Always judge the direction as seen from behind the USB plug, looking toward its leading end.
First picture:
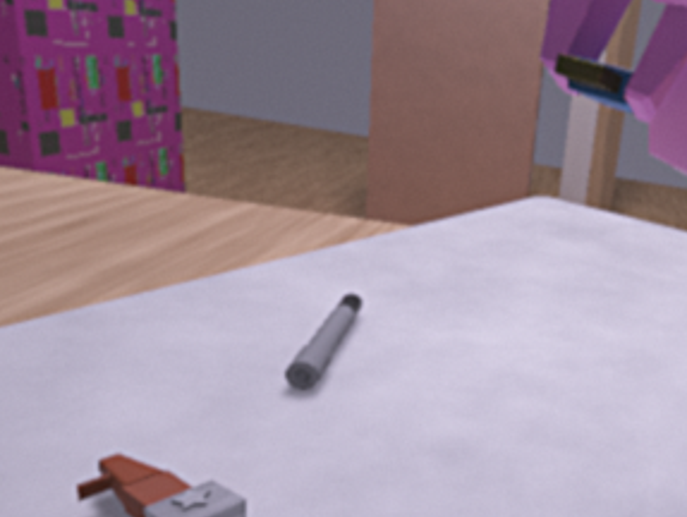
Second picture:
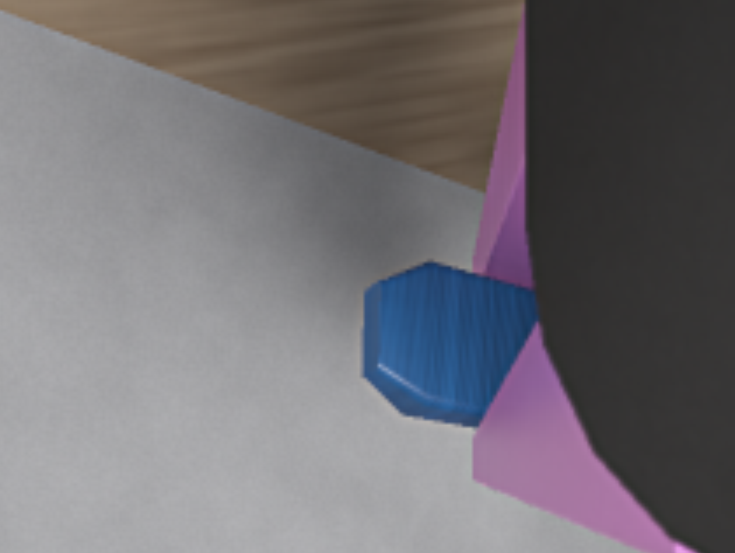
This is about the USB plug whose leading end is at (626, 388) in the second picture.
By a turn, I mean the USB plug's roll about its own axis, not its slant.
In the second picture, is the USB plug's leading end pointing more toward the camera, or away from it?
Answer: Away
